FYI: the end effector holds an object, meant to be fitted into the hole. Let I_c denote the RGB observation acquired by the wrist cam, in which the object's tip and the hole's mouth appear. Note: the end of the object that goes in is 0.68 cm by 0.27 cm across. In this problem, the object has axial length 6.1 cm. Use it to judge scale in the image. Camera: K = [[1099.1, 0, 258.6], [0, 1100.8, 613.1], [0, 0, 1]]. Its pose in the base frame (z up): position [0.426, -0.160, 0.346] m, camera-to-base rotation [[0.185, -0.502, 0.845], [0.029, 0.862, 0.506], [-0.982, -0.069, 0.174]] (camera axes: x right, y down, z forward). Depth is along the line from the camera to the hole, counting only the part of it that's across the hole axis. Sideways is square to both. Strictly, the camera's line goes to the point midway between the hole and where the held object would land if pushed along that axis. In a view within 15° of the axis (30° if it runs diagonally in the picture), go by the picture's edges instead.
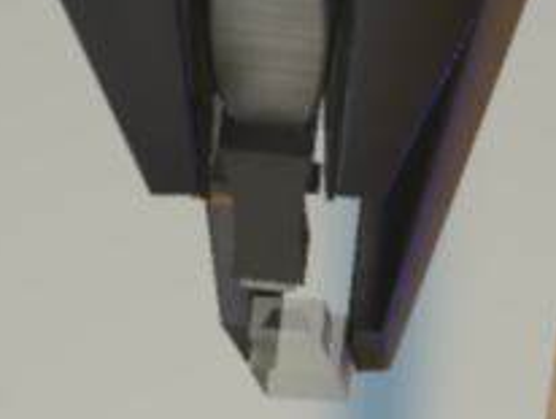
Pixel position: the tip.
[269, 279]
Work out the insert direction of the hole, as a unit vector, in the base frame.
[0.81, 0.59, -0.02]
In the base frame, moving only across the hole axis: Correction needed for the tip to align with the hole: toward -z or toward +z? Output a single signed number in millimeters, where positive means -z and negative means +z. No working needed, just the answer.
0.0
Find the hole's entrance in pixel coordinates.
[287, 318]
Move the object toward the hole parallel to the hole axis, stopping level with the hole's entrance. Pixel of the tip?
[287, 318]
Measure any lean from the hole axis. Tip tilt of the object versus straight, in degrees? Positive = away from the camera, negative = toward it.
+4°
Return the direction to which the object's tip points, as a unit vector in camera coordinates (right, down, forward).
[0.01, 0.11, 0.99]
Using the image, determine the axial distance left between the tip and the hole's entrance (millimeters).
13.3 mm
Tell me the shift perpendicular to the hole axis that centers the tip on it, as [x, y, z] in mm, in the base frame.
[0.0, 0.0, 0.0]
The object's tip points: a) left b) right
a
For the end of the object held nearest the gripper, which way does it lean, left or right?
right
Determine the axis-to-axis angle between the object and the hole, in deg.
10 deg
